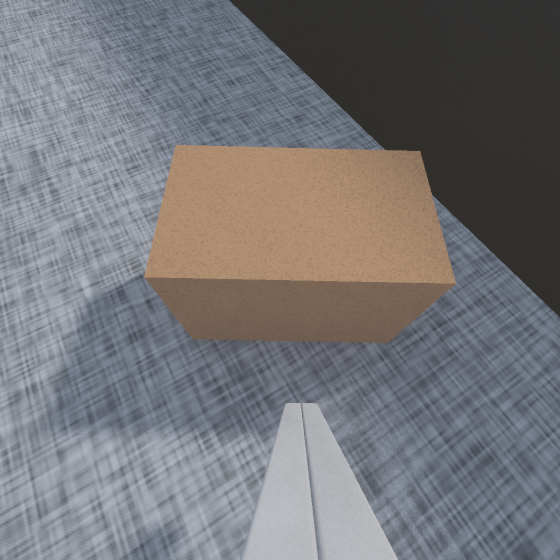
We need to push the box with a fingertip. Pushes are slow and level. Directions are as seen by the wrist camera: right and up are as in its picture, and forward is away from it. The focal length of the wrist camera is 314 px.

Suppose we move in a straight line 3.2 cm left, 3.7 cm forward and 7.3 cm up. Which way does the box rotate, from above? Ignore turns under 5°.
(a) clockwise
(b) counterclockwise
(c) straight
a

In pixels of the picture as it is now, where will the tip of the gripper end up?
(230, 231)

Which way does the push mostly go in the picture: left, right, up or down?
up

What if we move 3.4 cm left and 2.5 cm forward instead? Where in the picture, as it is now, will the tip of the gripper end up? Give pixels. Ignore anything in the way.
(222, 387)

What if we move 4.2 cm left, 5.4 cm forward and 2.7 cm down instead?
(217, 419)
